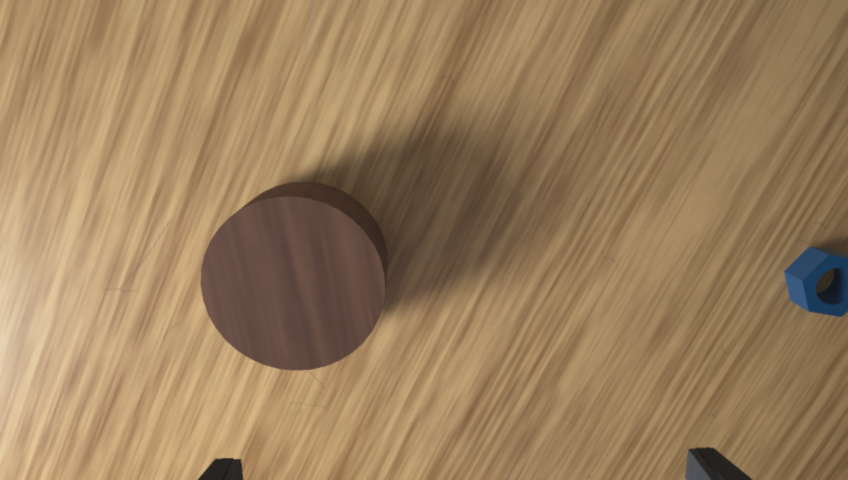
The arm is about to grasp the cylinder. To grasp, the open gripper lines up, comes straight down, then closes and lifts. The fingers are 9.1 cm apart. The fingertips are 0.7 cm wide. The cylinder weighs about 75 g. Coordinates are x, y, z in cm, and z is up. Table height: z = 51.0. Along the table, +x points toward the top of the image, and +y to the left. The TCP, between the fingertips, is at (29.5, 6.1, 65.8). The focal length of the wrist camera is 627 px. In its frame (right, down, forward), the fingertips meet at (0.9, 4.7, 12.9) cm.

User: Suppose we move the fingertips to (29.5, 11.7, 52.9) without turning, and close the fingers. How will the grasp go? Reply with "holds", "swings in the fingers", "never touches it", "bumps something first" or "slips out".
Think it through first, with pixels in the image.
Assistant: Open fingertips: (185, 276) and (412, 272)
Their height above the table: 1.9 cm
Way in: clear.
The fingers overlap it by 1.4 cm from their tips.
Width at the pads: 6.9 cm
Once gripped, the pads press on it head-on.
Weight: about 75 g
Center of mass: (300, 273), 0.1 cm horizontally from the middle of where it's gripped
The pads can hold that.
Answer: holds

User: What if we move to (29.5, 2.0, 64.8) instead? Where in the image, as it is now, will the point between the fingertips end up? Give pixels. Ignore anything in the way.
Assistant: (644, 438)

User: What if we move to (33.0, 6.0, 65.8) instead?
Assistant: (474, 307)

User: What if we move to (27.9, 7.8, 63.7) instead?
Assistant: (386, 476)

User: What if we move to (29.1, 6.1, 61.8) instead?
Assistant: (452, 391)
